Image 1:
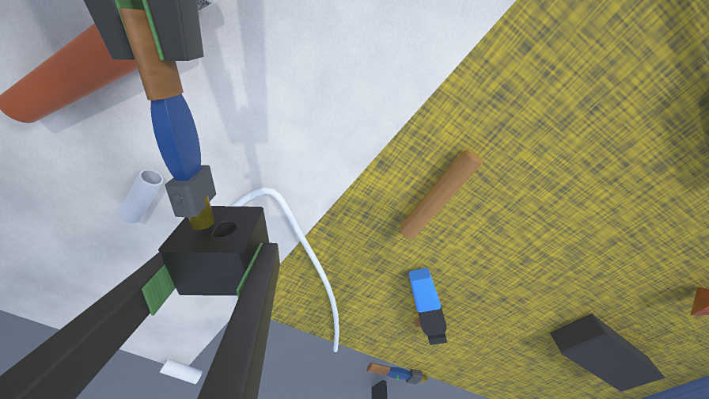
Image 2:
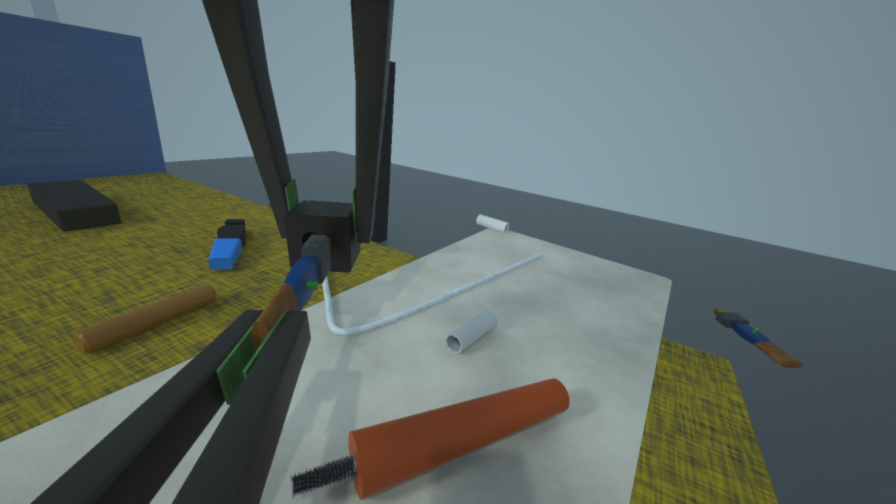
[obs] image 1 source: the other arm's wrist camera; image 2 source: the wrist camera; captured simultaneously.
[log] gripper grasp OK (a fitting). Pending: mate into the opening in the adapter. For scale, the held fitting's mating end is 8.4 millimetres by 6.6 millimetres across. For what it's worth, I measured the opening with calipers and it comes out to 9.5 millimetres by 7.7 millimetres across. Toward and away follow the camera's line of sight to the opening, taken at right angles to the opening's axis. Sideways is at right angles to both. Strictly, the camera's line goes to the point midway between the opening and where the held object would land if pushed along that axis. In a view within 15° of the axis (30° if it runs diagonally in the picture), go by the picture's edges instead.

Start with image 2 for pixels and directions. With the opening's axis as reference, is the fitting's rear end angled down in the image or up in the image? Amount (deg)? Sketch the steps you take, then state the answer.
Tip at (326, 244)
50 mm back along its center line: (285, 307)
If it were straight, that would be at (285, 301)
The difference has a component of 6.4 px down in the image
At about 2.53 px/mm, that's 6.4 / 2.53 = 2.5 mm
Its rear end leans asin(2.5 / 50) = 3° that way, so its tip points up in the image
Answer: down, 3°
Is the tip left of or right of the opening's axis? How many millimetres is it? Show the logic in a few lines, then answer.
Tip at (326, 244), opening at (312, 241)
Gap along the axis ≈ 2.2 mm
Pushed straight in, it lands at (327, 242)
Its miss has a component of 15.5 px right
Scale that way ≈ 2.12 px/mm
Offset = 15.5 / 2.12 = 7.3 mm
Answer: right, 7.3 mm
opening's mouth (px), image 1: (223, 228)
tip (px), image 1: (202, 223)
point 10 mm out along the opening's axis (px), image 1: (217, 207)
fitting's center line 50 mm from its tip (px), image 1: (163, 82)
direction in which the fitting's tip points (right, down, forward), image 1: [-0.03, 0.87, 0.49]
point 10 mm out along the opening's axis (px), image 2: (304, 249)
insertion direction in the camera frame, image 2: [-0.03, -0.41, 0.91]
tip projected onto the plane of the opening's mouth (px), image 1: (204, 228)
